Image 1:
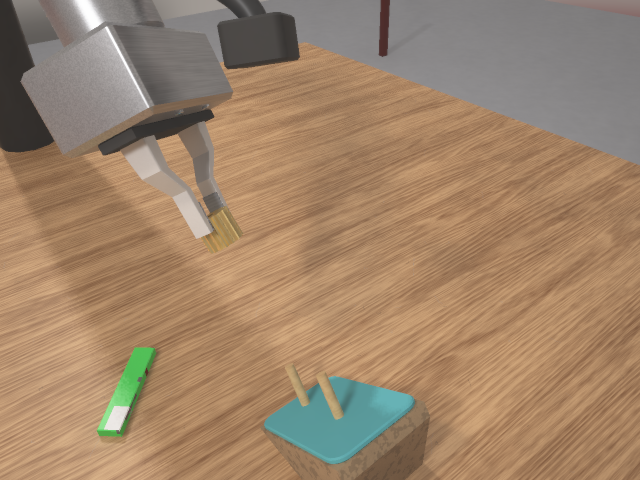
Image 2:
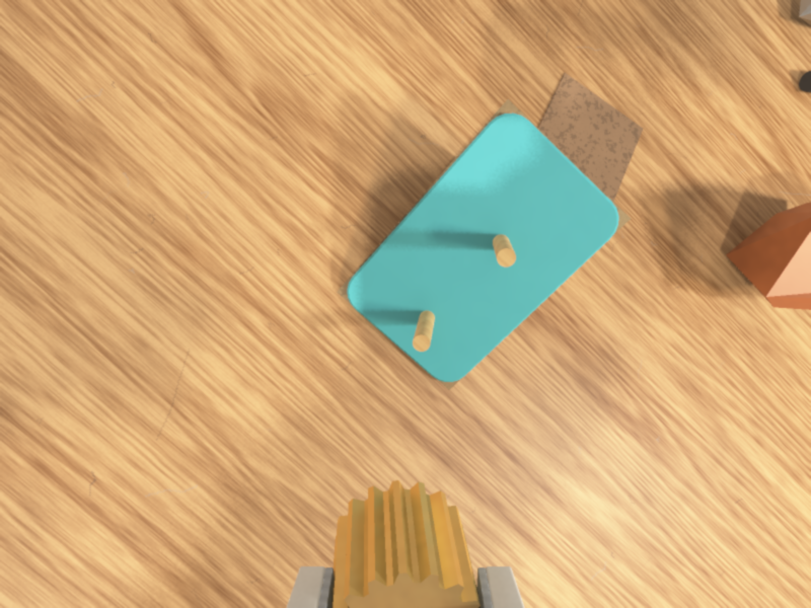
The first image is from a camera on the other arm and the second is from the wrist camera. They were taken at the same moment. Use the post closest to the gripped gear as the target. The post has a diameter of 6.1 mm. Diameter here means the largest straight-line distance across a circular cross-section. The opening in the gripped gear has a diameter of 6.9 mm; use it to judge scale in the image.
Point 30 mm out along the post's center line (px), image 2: [412, 380]
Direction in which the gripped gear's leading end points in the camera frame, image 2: [-0.07, -0.35, 0.94]
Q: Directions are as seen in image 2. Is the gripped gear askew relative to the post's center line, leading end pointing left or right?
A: Left
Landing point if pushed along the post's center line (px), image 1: [282, 369]
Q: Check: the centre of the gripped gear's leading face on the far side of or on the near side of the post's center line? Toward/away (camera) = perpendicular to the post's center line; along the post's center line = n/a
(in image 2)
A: Far side
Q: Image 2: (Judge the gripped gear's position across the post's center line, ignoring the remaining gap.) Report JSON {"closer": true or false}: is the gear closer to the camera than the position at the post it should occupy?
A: {"closer": false}
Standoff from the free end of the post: 88.1 mm
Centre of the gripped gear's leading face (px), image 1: [226, 243]
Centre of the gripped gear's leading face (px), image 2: [399, 532]
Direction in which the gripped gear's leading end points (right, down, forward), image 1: [0.48, 0.84, 0.26]
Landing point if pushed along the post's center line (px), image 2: [430, 352]
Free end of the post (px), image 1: [289, 365]
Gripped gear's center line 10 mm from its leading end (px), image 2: [402, 577]
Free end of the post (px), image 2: [421, 343]
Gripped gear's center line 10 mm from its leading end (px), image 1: [218, 229]
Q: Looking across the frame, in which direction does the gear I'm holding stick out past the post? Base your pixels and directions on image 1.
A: To the left.
